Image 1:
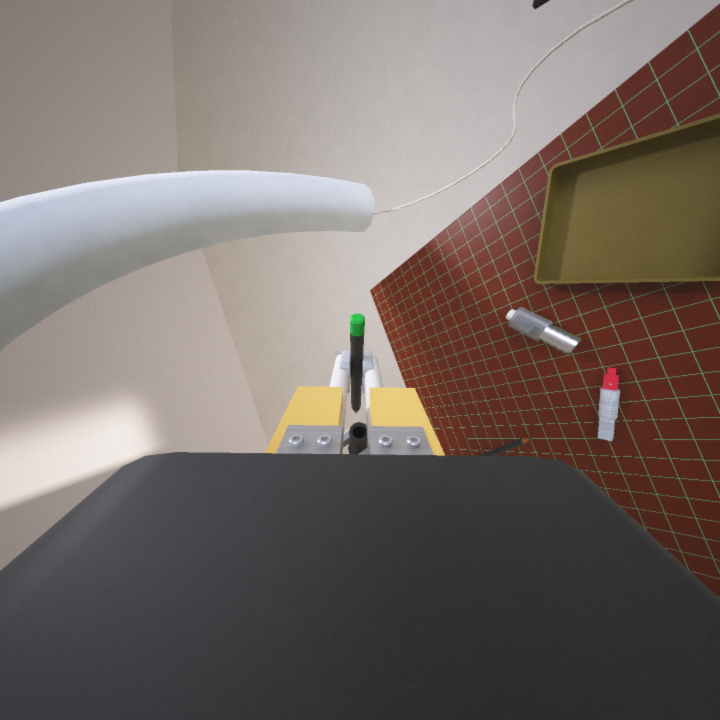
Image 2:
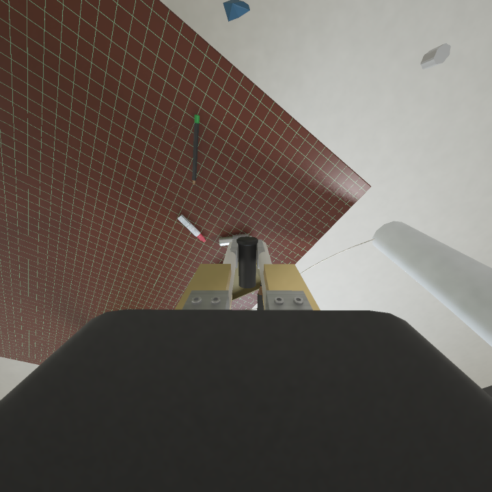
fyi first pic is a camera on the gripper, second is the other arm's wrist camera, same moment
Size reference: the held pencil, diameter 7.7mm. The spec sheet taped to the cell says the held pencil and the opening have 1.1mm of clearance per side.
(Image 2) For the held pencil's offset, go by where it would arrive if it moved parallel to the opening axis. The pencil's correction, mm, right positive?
-13.7 mm

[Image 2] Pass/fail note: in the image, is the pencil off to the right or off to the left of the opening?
Off to the right

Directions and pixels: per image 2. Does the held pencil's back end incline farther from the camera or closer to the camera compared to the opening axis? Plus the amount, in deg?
0°

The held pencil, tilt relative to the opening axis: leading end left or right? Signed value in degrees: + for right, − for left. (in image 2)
0

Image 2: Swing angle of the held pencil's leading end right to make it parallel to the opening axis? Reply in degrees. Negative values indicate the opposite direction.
0

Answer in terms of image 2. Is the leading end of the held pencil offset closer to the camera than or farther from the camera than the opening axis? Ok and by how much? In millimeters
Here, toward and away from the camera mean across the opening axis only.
7.6 mm farther

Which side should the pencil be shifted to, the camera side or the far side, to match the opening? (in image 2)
The camera side, 7.6 mm.
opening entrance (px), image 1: (359, 431)
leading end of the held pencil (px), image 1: (355, 413)
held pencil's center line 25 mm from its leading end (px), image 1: (356, 399)
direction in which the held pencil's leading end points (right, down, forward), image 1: [-0.02, 0.60, 0.80]
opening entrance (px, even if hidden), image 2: (247, 284)
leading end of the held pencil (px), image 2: (261, 283)
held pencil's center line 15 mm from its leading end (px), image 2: (261, 296)
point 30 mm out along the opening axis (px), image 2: (247, 312)
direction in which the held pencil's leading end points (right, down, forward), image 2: [0.00, -0.97, -0.24]
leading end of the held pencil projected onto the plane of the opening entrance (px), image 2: (261, 281)
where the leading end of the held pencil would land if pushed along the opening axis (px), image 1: (355, 414)

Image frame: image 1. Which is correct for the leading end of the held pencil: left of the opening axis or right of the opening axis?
left
